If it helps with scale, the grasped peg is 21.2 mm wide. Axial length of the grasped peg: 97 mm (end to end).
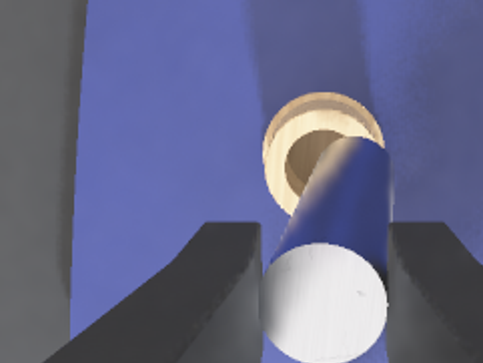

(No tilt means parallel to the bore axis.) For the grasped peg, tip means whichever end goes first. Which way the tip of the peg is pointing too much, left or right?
It points too much to the right.
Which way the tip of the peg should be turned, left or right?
It should be turned to the left.
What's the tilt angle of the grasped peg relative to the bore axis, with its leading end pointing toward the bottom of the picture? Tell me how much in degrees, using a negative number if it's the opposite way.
-1
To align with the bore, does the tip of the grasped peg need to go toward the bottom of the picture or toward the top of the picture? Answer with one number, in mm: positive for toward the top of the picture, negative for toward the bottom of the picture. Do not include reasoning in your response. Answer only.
-0.6
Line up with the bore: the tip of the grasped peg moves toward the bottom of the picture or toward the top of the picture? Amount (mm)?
0.6 mm down
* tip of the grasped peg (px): (355, 175)
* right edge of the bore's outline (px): (362, 168)
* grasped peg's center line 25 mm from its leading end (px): (349, 198)
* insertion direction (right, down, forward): [0.00, -0.15, 0.99]
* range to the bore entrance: 24.9 cm
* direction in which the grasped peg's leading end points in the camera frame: [0.09, -0.16, 0.98]
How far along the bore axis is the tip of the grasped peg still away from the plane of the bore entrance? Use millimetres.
Can't tell exactly when looking along the axis: about 0 to 18 mm. A look from the side would help.
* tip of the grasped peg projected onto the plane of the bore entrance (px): (353, 166)
